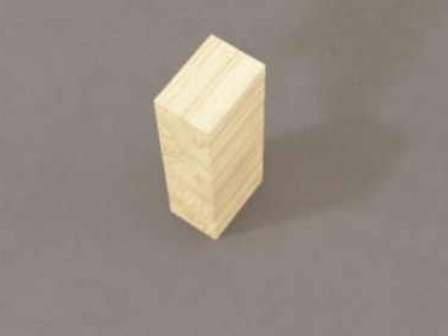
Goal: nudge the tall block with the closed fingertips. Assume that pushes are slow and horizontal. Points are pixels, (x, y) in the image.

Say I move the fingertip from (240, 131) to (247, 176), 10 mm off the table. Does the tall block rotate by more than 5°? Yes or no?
Yes
